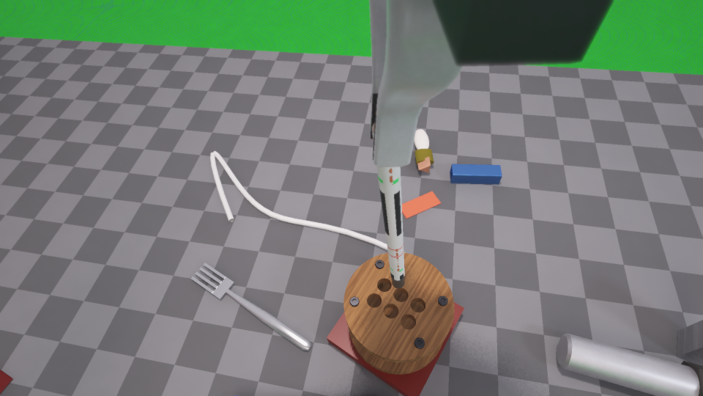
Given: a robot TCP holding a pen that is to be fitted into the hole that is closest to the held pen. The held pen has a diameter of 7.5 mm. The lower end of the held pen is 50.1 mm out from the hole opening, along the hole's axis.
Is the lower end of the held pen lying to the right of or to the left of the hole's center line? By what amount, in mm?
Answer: right, 3 mm
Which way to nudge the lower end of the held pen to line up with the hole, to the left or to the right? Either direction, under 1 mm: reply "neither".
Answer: left
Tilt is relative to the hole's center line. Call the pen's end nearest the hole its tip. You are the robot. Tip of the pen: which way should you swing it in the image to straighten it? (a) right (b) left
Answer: b
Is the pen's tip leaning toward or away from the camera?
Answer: It's leaning away from the camera.
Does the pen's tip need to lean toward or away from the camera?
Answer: It needs to lean toward the camera.
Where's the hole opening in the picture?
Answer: (391, 310)
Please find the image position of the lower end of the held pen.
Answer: (398, 282)
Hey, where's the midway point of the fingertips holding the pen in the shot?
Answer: (388, 147)
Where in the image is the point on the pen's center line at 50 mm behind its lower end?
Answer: (395, 247)
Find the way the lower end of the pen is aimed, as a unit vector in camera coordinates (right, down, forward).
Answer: [0.13, 0.51, 0.85]
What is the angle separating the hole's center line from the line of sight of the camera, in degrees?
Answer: 18.2°
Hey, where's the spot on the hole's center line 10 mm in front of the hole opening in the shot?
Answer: (391, 306)
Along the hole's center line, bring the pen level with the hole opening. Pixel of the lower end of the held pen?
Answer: (395, 310)
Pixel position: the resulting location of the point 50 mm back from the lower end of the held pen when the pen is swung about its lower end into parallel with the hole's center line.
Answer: (402, 241)
